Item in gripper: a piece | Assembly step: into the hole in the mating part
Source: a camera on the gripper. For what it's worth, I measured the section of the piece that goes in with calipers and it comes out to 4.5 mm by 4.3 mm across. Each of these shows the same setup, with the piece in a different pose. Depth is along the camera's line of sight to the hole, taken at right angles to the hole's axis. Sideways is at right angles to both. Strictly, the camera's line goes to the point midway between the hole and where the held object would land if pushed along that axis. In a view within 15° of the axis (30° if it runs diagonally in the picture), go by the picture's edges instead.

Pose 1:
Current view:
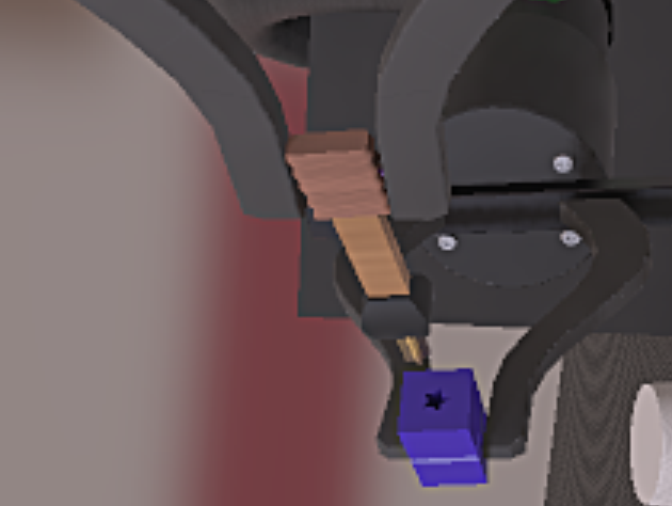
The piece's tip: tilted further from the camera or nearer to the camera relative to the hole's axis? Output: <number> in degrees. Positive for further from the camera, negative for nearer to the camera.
3
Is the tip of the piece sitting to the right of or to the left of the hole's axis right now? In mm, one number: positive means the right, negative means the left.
0.0
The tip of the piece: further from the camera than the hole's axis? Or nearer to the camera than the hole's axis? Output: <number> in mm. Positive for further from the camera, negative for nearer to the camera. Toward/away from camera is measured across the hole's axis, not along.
0.0
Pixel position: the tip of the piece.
(418, 354)
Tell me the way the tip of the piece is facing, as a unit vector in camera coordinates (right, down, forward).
[0.12, 0.56, 0.82]

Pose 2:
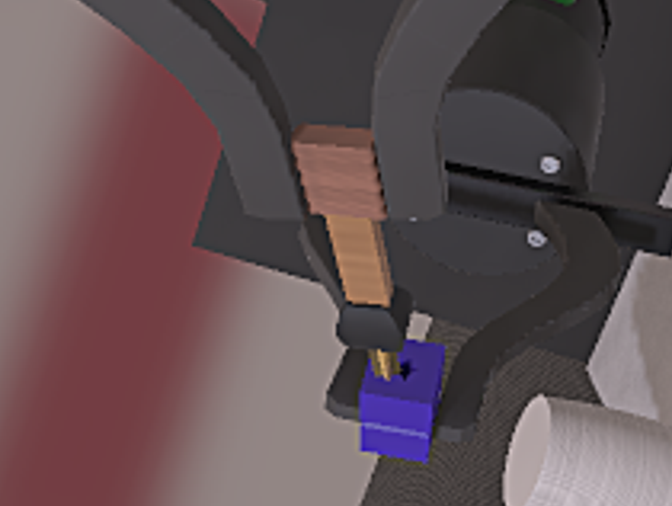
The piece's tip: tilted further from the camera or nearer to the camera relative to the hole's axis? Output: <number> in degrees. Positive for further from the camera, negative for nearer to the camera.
-1
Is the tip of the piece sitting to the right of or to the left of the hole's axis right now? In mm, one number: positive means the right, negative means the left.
-2.8
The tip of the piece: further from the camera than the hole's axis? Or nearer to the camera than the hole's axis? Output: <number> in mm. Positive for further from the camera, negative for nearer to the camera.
-5.6
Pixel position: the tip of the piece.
(387, 370)
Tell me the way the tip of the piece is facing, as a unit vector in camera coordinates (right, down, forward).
[0.01, 0.63, 0.78]

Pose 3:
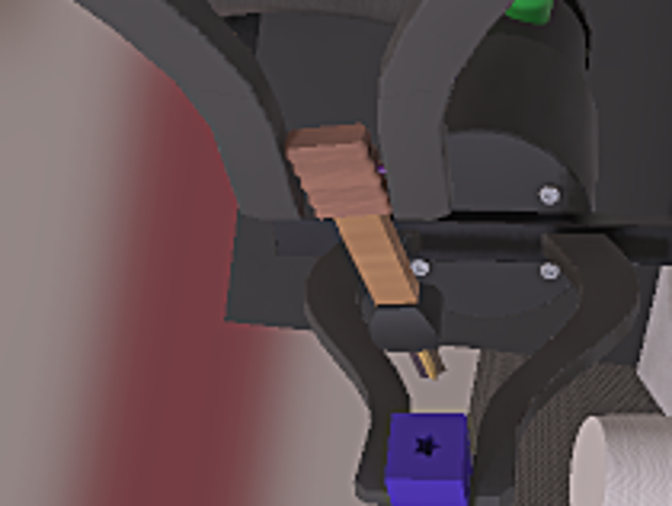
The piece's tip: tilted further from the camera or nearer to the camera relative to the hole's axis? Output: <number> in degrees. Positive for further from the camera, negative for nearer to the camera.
-3
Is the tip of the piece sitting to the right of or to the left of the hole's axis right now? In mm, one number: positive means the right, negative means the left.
3.3
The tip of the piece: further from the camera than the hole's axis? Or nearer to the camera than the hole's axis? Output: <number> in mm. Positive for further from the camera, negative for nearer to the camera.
7.8
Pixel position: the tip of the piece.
(433, 371)
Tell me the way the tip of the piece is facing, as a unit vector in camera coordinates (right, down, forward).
[0.17, 0.63, 0.76]

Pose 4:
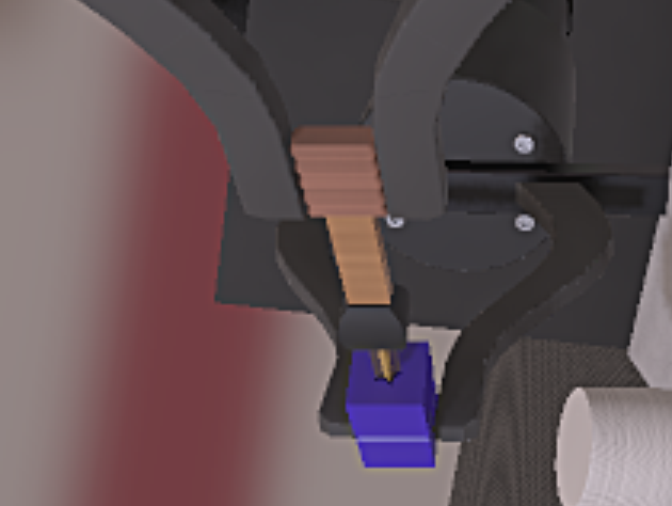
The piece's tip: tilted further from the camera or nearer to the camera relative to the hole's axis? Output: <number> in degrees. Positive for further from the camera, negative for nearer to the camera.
0
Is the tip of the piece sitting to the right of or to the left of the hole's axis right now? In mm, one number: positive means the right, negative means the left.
0.0
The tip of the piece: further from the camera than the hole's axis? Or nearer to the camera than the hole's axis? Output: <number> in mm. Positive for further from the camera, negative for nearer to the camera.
0.0
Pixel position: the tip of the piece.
(387, 370)
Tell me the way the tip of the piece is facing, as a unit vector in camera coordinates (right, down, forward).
[0.01, 0.63, 0.78]

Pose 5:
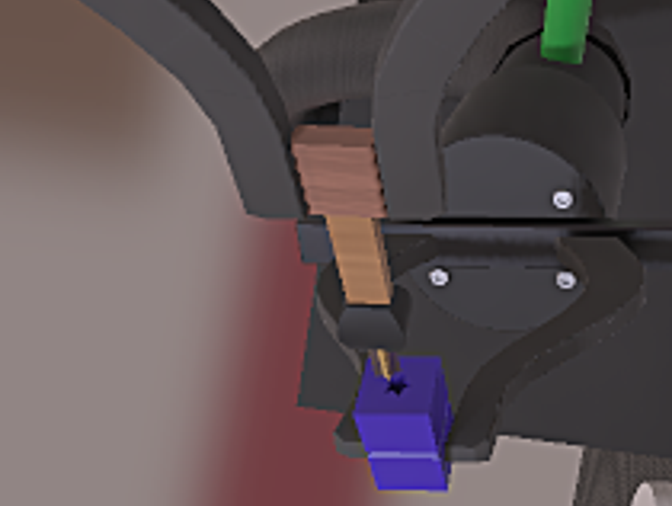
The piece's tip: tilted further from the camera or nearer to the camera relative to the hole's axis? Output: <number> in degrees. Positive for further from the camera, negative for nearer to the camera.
9
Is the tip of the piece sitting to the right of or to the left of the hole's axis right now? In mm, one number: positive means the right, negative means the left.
-1.0
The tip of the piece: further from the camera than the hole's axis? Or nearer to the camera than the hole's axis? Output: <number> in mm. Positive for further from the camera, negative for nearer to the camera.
0.5
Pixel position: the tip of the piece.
(387, 370)
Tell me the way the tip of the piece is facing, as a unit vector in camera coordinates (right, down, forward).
[0.01, 0.63, 0.78]

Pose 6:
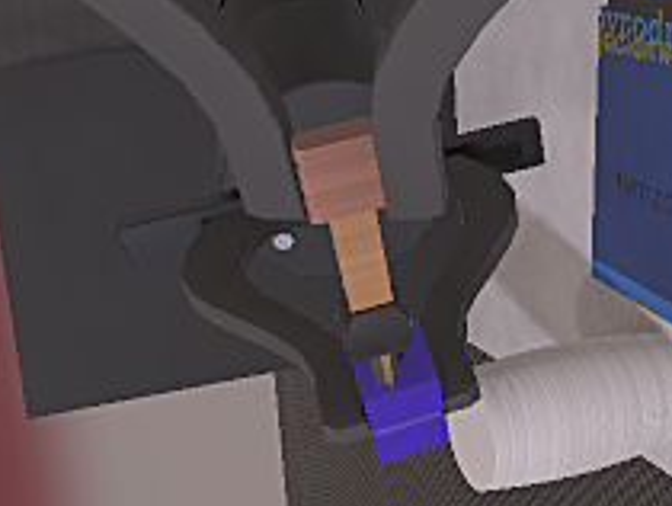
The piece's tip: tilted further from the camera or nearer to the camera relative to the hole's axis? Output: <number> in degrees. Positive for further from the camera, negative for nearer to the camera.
-2
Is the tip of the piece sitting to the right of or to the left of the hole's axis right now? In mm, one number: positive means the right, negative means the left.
-1.4
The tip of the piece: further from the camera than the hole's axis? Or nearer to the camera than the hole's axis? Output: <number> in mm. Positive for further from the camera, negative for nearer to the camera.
-3.5
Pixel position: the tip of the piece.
(387, 377)
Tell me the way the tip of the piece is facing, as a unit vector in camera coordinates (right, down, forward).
[0.01, 0.65, 0.76]

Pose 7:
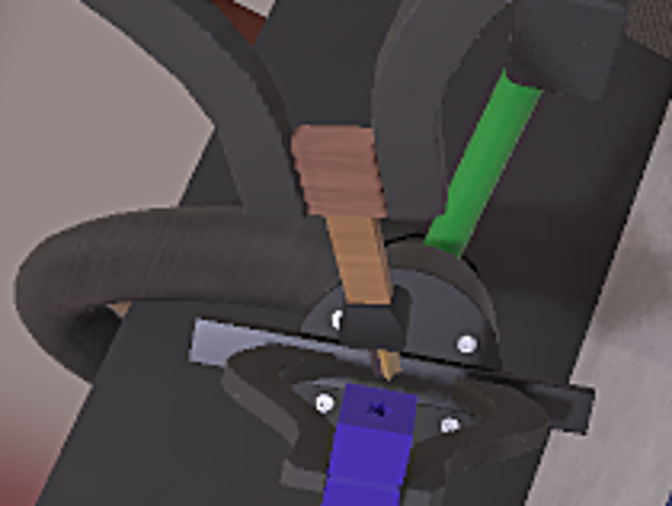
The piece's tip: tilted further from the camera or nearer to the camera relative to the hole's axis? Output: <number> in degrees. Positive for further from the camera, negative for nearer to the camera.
28
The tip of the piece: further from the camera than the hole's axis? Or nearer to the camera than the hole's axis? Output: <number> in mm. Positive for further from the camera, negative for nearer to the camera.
-2.4
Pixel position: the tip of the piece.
(387, 370)
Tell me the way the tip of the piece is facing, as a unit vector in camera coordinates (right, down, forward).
[0.01, 0.63, 0.78]

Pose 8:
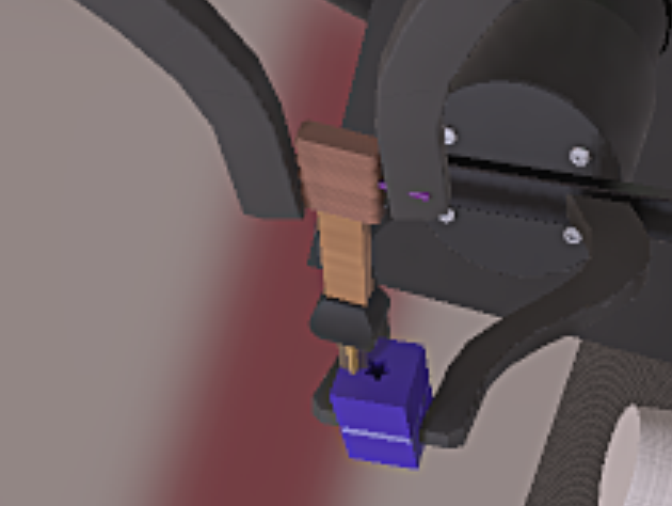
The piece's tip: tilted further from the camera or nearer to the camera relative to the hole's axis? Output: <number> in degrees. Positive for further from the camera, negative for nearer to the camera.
3
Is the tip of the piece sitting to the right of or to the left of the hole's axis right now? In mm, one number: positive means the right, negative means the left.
-3.6
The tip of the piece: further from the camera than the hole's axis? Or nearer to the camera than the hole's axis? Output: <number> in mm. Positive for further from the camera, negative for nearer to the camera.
1.9
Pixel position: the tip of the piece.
(353, 364)
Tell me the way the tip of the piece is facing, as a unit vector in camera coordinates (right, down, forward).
[-0.10, 0.60, 0.79]
